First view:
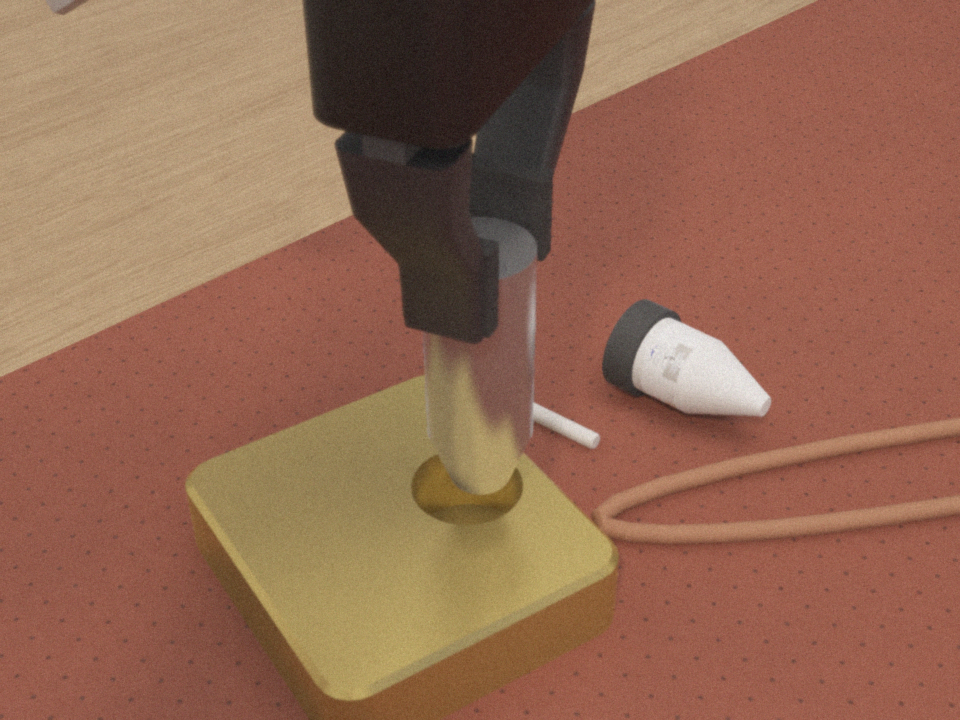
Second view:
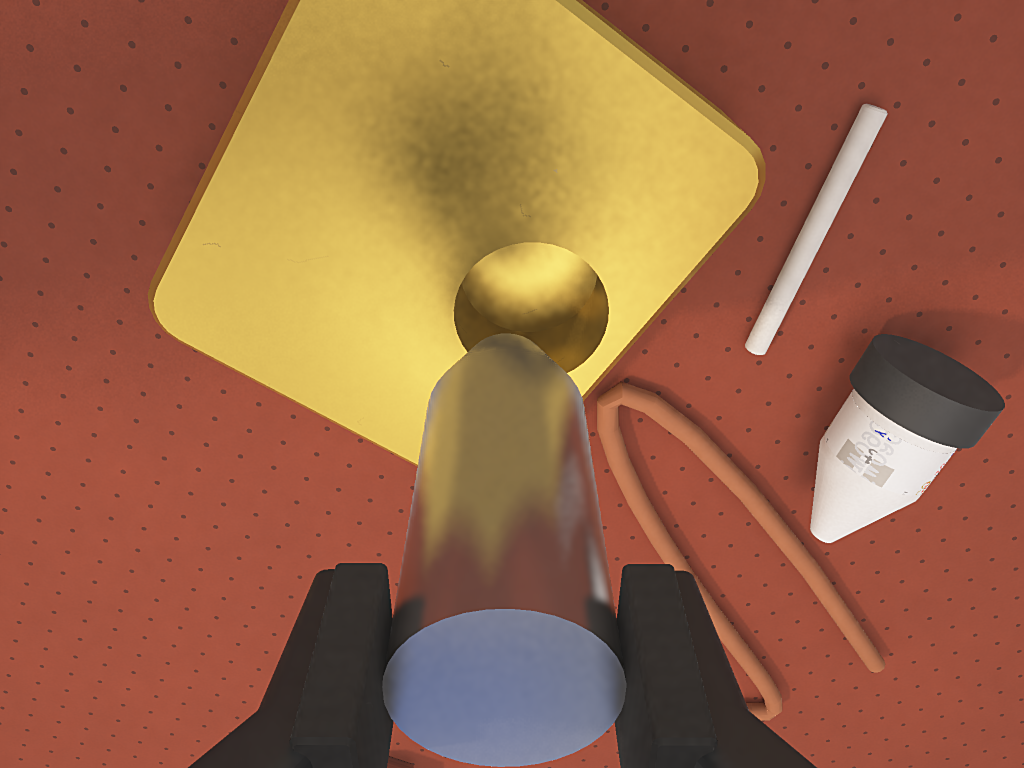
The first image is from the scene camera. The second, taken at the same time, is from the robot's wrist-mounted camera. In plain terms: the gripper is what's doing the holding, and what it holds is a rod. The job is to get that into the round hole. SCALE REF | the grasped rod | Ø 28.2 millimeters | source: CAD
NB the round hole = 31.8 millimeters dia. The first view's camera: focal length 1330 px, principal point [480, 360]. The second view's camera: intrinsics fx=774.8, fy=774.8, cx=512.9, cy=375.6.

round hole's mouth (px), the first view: [467, 485]
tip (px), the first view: [480, 473]
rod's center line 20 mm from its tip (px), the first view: [479, 418]
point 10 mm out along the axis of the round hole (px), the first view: [466, 458]
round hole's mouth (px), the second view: [531, 315]
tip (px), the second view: [506, 369]
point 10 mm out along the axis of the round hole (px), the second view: [532, 338]
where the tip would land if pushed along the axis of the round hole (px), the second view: [506, 342]
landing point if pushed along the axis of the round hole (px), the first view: [480, 502]
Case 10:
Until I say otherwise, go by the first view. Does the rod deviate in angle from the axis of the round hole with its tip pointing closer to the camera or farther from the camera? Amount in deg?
0°
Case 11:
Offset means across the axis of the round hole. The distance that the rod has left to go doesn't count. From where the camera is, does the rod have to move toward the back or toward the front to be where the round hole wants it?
back
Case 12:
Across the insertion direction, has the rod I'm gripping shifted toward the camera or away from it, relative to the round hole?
It has shifted toward the camera.
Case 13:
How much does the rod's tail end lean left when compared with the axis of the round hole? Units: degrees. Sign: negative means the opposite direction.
0
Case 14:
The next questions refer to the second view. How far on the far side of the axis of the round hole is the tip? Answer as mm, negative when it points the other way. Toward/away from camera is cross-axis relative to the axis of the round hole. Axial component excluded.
6.2
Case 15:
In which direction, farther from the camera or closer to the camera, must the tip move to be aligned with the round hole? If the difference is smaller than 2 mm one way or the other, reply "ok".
closer
